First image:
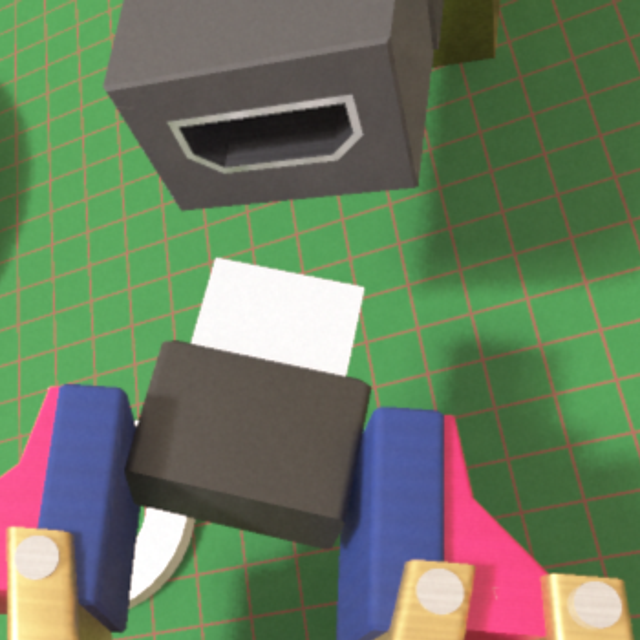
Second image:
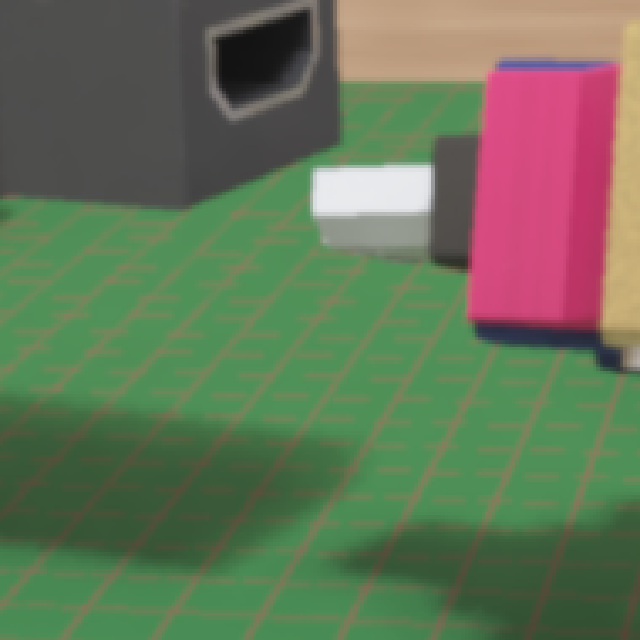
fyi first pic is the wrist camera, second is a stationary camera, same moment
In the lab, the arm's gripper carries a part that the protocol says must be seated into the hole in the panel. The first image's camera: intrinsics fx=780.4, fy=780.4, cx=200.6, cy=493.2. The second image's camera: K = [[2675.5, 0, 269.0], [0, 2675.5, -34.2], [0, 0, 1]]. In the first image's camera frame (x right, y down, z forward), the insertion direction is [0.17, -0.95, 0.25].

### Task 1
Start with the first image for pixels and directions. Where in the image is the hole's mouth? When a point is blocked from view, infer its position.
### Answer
[267, 139]
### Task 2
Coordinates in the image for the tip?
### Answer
[287, 287]
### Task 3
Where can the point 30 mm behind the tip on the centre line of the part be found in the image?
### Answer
[235, 495]
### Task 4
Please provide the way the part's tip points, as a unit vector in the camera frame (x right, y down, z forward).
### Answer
[0.24, -0.91, 0.33]
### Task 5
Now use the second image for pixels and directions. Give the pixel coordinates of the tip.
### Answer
[362, 219]
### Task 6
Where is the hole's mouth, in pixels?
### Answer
[265, 59]
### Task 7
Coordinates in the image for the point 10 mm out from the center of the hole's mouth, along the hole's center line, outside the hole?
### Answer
[354, 64]
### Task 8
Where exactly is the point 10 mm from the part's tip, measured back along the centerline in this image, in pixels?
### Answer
[452, 217]
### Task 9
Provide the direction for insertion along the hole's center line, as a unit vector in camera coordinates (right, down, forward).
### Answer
[-0.87, -0.03, 0.49]
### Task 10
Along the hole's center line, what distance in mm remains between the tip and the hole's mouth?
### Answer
10 mm
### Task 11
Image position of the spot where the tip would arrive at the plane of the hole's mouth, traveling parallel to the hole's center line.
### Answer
[270, 211]
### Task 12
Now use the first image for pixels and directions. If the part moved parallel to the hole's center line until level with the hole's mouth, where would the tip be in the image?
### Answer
[298, 219]
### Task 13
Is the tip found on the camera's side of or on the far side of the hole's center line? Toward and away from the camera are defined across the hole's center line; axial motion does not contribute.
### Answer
Far side
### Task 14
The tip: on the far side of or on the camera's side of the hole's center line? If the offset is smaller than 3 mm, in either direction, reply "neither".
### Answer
Far side
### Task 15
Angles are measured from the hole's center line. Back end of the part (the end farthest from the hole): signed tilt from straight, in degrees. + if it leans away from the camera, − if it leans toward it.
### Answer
-5°
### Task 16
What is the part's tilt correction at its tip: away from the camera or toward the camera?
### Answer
The tip needs 5° toward the camera.
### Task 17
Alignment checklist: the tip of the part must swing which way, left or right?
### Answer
left
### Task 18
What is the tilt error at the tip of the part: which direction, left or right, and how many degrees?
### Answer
Right, 4°
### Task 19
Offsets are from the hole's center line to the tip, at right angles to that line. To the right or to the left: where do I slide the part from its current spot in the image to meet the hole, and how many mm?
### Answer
To the left, 5 mm
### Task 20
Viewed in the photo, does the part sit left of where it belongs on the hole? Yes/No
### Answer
No
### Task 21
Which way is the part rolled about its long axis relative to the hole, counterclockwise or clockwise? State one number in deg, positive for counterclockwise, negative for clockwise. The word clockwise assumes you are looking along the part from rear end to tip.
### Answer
-20
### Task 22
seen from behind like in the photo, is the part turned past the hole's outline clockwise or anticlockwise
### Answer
clockwise
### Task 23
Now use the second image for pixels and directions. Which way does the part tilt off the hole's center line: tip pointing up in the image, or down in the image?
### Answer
Down
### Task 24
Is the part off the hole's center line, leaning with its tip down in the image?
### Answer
Yes
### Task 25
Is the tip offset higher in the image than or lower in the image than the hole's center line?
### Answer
Lower
